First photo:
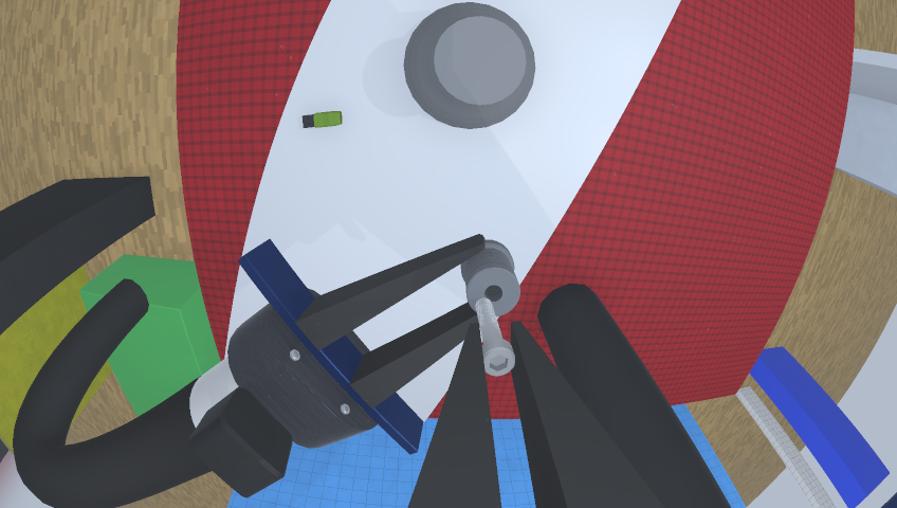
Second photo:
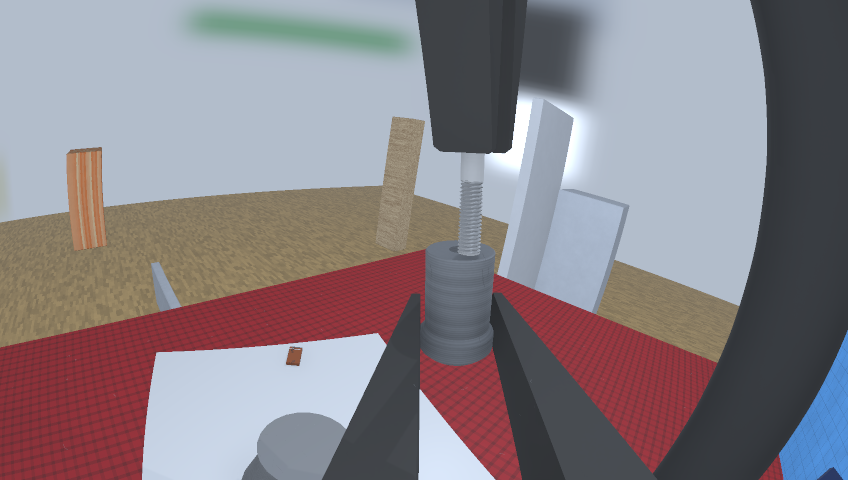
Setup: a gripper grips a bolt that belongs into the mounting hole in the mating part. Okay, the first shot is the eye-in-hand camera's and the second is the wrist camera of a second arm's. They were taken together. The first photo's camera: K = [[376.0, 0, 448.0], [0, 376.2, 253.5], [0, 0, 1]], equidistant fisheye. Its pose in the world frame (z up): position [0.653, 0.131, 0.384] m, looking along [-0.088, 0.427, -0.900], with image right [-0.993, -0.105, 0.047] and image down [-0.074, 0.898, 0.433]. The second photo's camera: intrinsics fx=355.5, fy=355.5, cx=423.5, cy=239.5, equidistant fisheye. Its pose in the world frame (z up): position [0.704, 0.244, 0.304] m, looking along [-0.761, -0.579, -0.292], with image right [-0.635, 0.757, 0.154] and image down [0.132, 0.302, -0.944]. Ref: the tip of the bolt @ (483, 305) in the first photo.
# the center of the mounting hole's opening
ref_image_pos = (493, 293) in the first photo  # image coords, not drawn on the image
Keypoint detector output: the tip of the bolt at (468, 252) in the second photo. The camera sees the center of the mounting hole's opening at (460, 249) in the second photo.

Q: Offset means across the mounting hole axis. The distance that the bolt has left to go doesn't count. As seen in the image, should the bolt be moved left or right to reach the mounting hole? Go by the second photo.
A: Left
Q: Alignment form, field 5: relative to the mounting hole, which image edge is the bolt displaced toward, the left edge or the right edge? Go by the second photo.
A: Right edge
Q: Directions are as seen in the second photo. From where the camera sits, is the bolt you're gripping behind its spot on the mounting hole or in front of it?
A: In front
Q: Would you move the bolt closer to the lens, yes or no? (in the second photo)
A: No
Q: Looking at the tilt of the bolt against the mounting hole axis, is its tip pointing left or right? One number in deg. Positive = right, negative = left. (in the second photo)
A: 0
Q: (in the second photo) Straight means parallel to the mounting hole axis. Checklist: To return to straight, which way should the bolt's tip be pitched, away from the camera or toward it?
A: The tip should be pitched 2° away from the camera.
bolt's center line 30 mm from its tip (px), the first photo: (495, 350)
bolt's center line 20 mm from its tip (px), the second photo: (472, 174)
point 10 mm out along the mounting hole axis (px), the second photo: (461, 213)
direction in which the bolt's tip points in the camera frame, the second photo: [-0.02, 0.97, 0.23]
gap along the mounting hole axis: 0.7 mm
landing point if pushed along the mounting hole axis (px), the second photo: (468, 255)
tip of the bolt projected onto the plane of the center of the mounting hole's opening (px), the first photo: (483, 304)
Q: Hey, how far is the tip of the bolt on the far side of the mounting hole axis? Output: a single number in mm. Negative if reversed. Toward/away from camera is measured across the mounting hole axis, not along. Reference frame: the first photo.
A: 3.4
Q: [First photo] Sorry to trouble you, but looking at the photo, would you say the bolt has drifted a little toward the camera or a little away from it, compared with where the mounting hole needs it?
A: away
